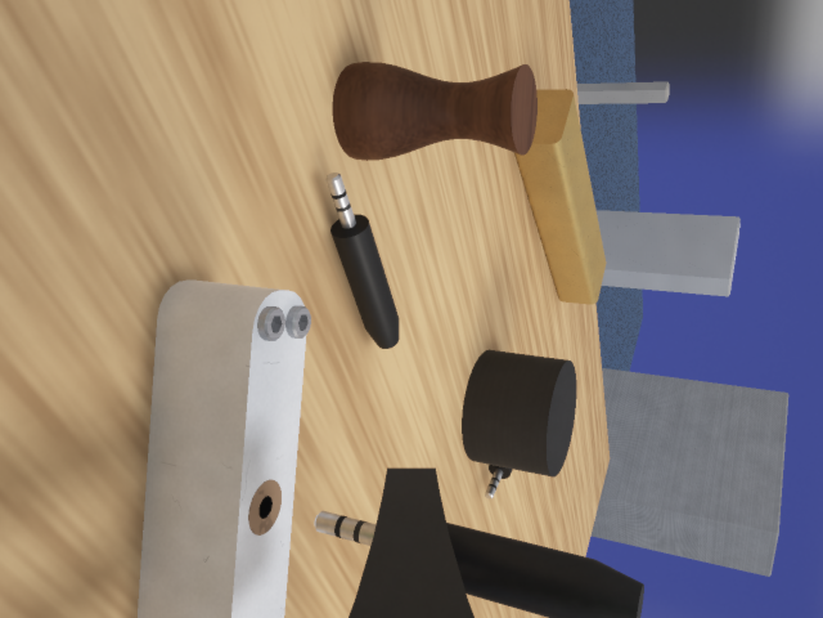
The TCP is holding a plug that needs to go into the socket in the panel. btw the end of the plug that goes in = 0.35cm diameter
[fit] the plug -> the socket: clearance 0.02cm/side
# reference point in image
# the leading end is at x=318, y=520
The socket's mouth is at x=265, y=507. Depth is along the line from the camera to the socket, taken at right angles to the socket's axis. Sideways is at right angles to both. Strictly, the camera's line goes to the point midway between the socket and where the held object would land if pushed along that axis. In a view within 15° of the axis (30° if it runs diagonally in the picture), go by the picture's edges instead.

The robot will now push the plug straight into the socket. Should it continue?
Yes. It's lined up and straight, so push it straight in.
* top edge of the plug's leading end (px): x=320, y=513
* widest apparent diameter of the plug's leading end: 15 px
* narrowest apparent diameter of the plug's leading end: 7 px
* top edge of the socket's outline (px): x=268, y=495
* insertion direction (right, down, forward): [-0.90, -0.10, 0.42]
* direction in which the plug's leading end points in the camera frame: [-0.90, -0.11, 0.42]
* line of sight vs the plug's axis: 61.6°
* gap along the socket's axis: 10.6 mm
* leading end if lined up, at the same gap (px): x=317, y=520
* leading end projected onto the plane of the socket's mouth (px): x=266, y=506
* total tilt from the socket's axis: 0.5°
